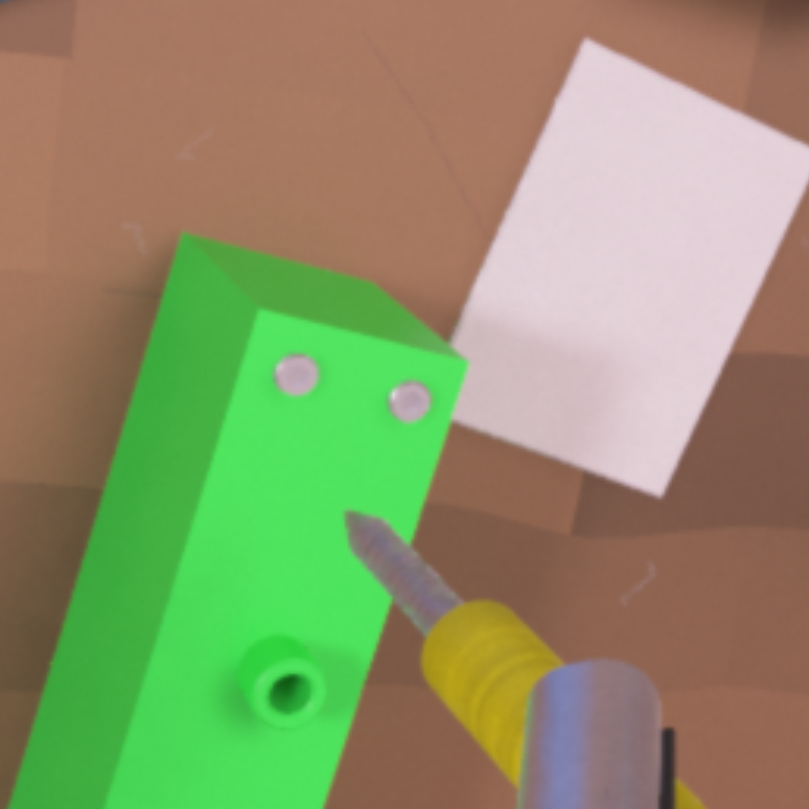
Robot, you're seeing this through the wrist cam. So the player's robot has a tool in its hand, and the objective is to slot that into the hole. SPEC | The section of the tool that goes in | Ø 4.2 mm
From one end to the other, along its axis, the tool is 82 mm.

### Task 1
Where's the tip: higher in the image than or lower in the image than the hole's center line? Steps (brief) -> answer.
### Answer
Tip at (346,512), hole at (291,696)
Gap along the axis ≈ 20.0 mm
Pushed straight in, it lands at (288,445)
Its miss has a component of 249.1 px up in the image
Scale that way ≈ 9.02 px/mm
Offset = 249.1 / 9.02 = 27.6 mm
Answer: higher

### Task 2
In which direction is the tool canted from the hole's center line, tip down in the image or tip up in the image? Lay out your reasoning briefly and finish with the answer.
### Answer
Tip at (346,512)
30 mm back along its center line: (471,648)
If it were straight, that would be at (453,636)
The difference has a component of 15.0 px down in the image
At about 11.26 px/mm, that's 15.0 / 11.26 = 1.3 mm
Its rear end leans asin(1.3 / 30) = 2° that way, so its tip points up in the image
Answer: up
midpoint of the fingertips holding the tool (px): (631,794)
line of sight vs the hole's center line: 29 degrees
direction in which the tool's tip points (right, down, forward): [-0.46, -0.35, 0.82]
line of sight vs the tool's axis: 30 degrees
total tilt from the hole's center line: 4 degrees
